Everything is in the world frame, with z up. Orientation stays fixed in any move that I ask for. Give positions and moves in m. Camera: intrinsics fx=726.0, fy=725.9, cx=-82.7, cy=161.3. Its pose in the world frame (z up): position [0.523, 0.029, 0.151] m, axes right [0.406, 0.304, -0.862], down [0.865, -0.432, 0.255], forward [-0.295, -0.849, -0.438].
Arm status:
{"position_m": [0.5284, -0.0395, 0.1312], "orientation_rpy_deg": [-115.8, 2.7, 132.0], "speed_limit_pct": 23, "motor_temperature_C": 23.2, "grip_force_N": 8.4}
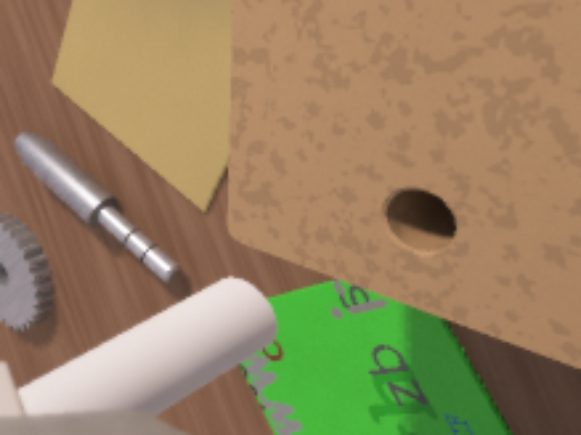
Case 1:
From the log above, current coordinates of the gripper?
[0.5284, -0.0395, 0.1312]

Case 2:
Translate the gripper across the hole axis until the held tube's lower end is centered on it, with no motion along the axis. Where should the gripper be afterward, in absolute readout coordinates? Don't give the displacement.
[0.5283, -0.0395, 0.1312]

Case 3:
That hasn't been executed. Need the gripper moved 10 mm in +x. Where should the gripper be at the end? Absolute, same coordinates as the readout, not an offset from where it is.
[0.5384, -0.0395, 0.1312]
